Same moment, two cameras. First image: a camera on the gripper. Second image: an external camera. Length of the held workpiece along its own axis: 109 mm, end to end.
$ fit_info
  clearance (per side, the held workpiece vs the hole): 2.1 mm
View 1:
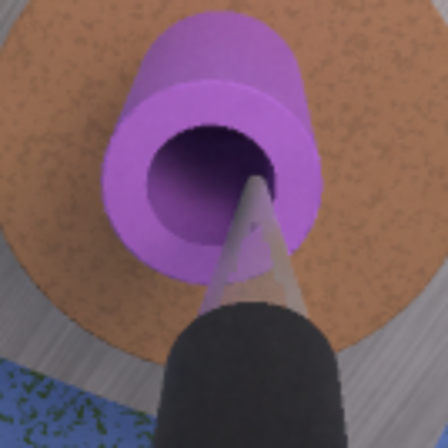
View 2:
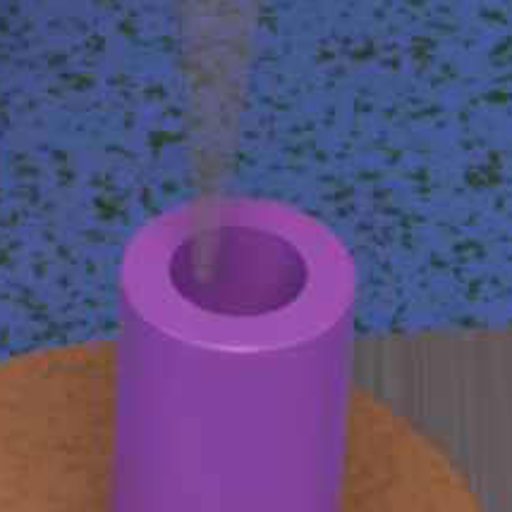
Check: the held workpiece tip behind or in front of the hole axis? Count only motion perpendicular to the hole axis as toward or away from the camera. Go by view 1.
In front
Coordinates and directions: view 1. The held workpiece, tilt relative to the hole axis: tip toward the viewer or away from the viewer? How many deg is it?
1° toward
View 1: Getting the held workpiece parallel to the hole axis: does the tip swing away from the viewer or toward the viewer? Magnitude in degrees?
1° away
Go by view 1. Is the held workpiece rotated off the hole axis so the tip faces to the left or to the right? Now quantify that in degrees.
1° right
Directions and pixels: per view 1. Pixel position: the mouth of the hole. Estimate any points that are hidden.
(211, 186)
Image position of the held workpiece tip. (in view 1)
(256, 184)
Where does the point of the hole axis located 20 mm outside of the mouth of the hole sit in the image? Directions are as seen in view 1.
(206, 239)
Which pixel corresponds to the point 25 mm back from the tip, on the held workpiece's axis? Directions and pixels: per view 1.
(254, 260)
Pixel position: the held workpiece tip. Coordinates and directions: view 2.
(203, 274)
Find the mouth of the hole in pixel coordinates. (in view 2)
(238, 270)
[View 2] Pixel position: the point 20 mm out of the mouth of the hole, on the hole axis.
(246, 135)
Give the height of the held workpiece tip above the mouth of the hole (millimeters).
2.5
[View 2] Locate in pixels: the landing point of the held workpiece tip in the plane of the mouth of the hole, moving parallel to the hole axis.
(202, 290)
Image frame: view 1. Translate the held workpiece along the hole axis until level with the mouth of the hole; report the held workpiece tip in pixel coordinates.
(255, 178)
